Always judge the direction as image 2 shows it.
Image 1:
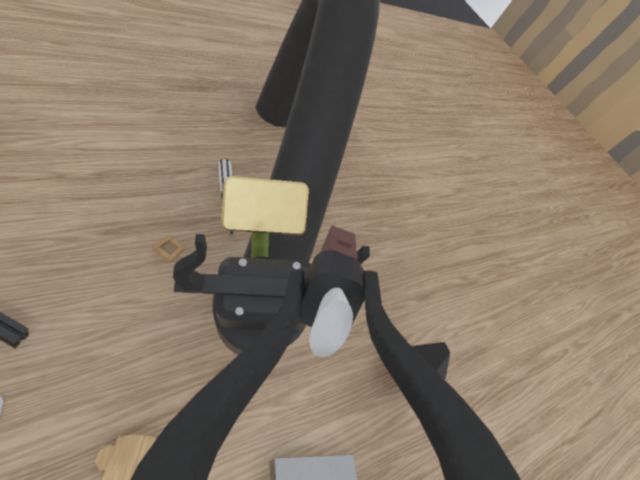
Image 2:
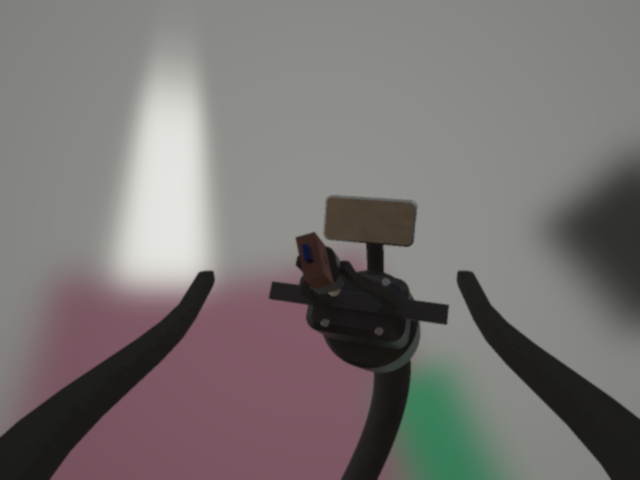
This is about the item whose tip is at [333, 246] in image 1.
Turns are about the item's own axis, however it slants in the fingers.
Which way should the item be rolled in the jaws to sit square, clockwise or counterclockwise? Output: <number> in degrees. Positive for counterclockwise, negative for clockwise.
-22.4

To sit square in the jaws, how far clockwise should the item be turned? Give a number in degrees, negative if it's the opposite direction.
22.4

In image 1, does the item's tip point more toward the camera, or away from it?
Away

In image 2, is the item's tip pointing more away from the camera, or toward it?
Toward
